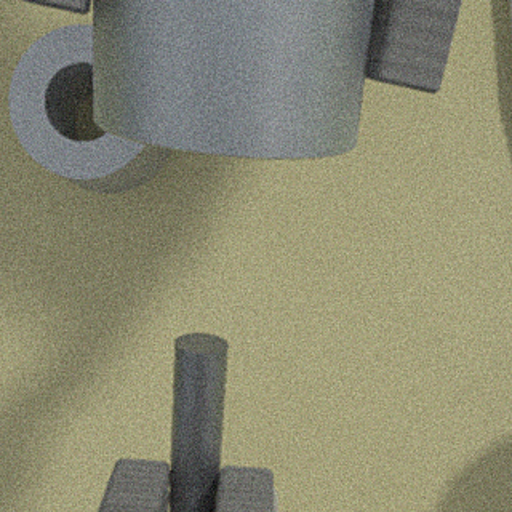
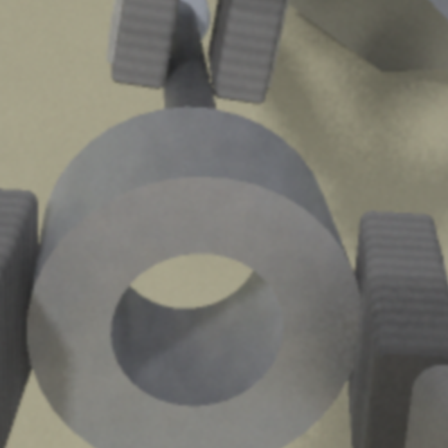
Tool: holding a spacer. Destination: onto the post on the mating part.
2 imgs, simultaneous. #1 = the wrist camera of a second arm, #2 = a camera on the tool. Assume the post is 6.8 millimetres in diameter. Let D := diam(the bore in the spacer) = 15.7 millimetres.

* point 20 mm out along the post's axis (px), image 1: [209, 184]
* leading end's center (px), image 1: [227, 131]

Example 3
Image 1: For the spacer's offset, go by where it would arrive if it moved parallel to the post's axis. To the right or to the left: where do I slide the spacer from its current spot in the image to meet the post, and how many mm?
To the left, 2 mm
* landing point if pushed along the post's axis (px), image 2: [178, 159]
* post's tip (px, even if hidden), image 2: [195, 137]
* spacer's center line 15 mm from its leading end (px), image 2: [195, 305]
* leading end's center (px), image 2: [187, 242]
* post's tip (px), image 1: [201, 343]
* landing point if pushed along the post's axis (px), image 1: [215, 334]

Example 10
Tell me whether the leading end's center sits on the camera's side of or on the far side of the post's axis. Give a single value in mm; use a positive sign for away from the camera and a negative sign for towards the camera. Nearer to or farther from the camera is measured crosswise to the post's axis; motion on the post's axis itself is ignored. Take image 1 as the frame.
3

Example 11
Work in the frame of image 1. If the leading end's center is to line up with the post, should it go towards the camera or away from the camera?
towards
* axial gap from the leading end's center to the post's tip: 26 mm
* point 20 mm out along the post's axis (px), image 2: [204, 196]
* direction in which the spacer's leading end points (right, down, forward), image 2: [-0.15, -0.36, 0.92]
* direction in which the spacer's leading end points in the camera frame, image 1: [-0.10, 0.88, 0.46]
